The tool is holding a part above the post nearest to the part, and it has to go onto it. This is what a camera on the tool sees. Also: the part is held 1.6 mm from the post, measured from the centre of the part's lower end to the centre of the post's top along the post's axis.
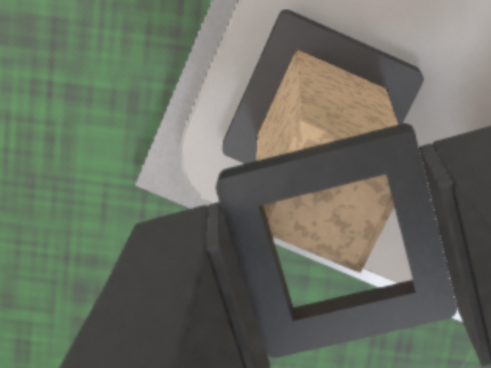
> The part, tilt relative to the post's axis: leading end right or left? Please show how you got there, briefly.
Leading end at [337, 237]
10 mm back along its center line: [338, 268]
If it were straight, that would be at [341, 268]
The difference has a component of 3.6 px left
At about 8.86 px/mm, that's 3.6 / 8.86 = 0.4 mm
Its tail end leans asin(0.4 / 10) = 2° that way, so its leading end points right
=> right
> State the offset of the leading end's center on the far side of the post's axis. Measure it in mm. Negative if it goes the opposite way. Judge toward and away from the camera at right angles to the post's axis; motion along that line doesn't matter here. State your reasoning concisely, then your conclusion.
Leading end at [337, 237], post at [332, 202]
Gap along the axis ≈ 1.6 mm
Pushed straight on, it lands at [337, 232]
Its miss has a component of 30.6 px away from the camera
Scale that way ≈ 7.78 px/mm
Offset = 30.6 / 7.78 = 3.9 mm
=> +3.9
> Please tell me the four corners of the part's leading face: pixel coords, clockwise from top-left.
[216, 170], [412, 120], [455, 302], [269, 345]
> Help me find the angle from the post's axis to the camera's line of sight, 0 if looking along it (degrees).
19
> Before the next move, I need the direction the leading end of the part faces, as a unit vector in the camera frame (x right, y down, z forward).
[0.06, -0.39, 0.92]
